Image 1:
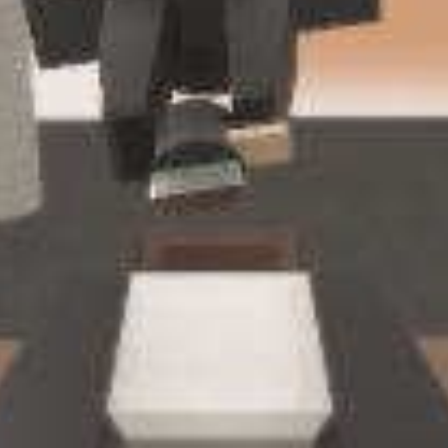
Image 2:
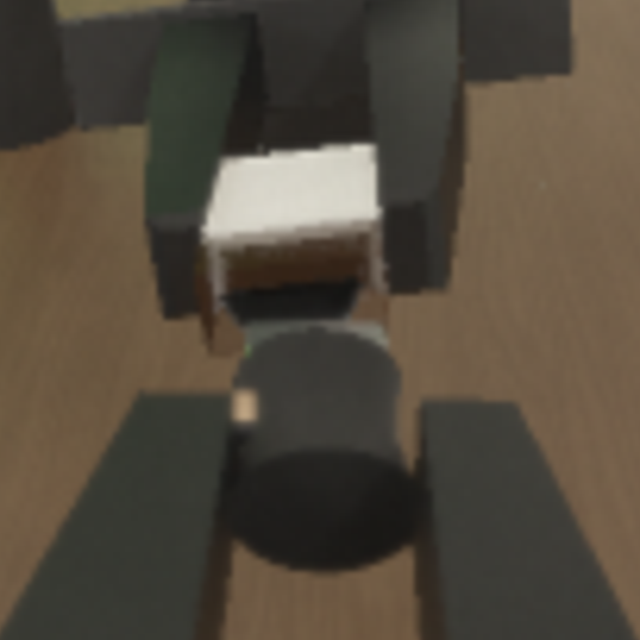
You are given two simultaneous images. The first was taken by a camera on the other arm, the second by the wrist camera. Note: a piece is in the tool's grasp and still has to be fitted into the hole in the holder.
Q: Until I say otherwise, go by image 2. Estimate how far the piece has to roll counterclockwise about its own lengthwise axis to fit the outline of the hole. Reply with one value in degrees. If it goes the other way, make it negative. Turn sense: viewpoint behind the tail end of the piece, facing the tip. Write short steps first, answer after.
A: Across its tip, its midline runs from [251, 338] to [377, 339]
Matched to the hole, that would run from [252, 346] to [377, 330]
So it's rolled about 8° clockwise
Answer: 8
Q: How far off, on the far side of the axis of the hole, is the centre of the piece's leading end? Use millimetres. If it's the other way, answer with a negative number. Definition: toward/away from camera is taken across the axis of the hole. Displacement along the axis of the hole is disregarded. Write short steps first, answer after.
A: Image 2: tip at [314, 338], hole at [292, 306]
Image 1: tip at [198, 201], hole at [219, 263]
Let g be the gap along the axis, d the offset away from image 2's camera, and s the offset to the right in image 2
s ≈ 2.6 mm
In image 2 it looks 3.1 mm out along the axis: 0.39 g + 0.92 d - 0.02 s = 3.1
In image 1 it looks 9.5 mm out along the axis: 0.44 g - 0.88 d - 0.17 s = 9.5
Solving: g = 15.9 mm, d = -3.3 mm
Answer: -3.3
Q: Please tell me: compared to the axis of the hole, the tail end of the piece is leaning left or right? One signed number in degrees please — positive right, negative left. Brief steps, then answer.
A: Tip at [314, 338]
30 mm back along its center line: [324, 484]
If it were straight, that would be at [307, 486]
The difference has a component of 16.8 px right
At about 11.97 px/mm, that's 16.8 / 11.97 = 1.4 mm
Its tail end leans asin(1.4 / 30) = 3° that way, so its tip points left
Answer: 3
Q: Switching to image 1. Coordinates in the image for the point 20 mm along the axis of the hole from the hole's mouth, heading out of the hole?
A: [219, 207]
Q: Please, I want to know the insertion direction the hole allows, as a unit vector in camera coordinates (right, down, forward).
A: [0.00, 0.46, -0.89]
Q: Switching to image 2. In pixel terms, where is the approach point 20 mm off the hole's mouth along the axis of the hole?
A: [285, 383]
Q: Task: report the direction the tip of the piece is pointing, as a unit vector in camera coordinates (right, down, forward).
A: [-0.02, -0.45, 0.89]
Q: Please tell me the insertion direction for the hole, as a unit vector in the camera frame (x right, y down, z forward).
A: [0.03, -0.45, 0.89]
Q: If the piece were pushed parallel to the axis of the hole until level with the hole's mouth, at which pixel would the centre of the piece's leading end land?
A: [317, 280]
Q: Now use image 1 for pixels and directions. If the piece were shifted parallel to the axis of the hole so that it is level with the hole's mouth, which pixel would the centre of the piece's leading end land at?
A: [196, 245]
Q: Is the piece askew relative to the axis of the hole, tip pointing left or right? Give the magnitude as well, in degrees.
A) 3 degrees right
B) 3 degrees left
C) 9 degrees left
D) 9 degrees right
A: A
